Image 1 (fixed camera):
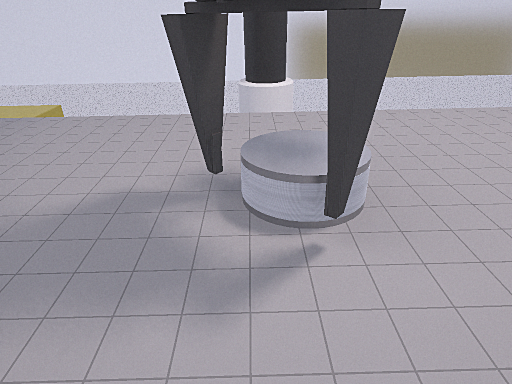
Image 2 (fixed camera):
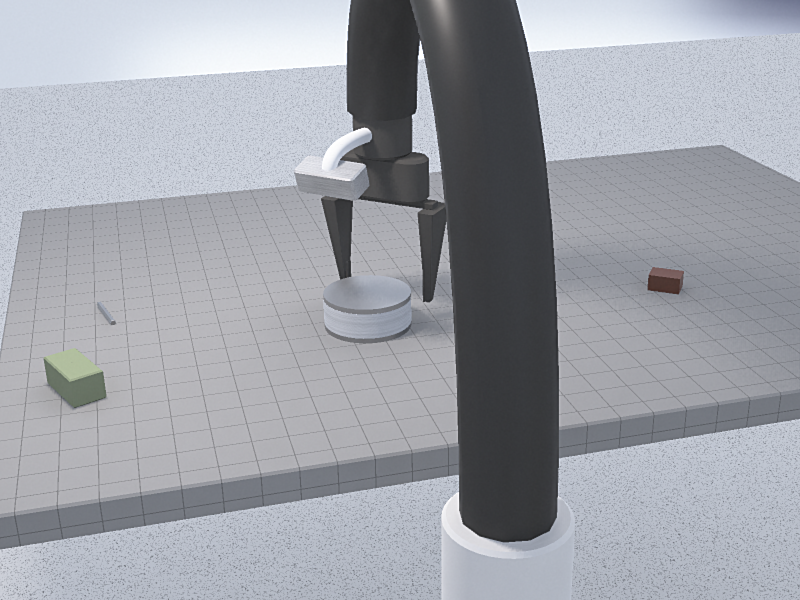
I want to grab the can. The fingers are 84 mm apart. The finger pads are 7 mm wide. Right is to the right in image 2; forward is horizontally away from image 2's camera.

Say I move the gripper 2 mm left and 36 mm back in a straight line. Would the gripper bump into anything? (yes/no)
yes
